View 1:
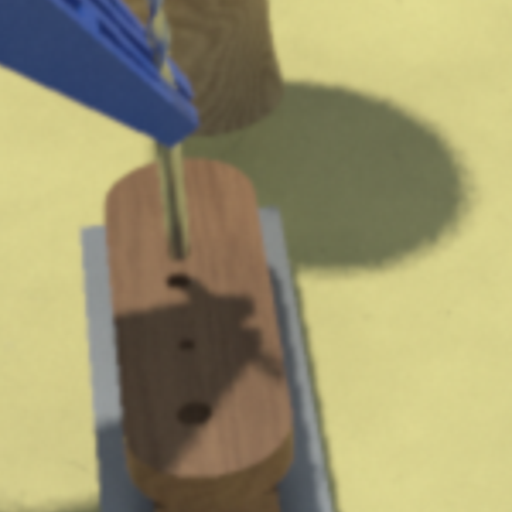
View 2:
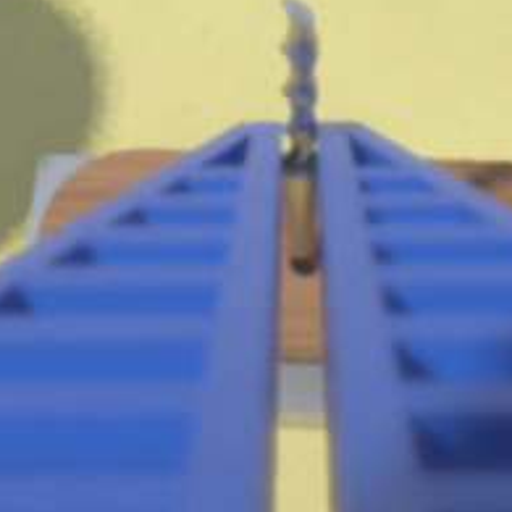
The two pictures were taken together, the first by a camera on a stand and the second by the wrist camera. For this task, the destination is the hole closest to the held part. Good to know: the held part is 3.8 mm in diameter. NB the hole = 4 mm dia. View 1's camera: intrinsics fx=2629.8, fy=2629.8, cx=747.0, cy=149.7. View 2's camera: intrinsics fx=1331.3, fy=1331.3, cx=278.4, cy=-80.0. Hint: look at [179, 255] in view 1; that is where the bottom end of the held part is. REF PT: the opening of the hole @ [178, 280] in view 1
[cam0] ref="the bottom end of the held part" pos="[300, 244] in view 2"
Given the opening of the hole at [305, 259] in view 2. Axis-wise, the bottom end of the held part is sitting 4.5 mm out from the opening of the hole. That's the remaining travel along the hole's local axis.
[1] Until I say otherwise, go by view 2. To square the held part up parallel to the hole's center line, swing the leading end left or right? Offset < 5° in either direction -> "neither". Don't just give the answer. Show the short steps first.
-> Leading end at [300, 244]
50 mm back along its center line: [298, 77]
If it were straight, that would be at [298, 77]
The difference has a component of 0.0 px right
At about 10.64 px/mm, that's 0.0 / 10.64 = 0.0 mm
Its top leans asin(0.0 / 50) = 0° that way
So: neither
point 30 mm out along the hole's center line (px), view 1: [163, 128]
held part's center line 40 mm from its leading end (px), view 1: [158, 48]
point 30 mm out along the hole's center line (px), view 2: [305, 176]
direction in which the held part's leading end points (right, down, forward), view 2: [0.02, 0.52, 0.85]
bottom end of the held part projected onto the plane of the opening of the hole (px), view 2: [300, 255]
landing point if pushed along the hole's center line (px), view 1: [181, 277]

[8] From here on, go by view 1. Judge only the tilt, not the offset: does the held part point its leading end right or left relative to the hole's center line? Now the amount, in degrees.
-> 0°
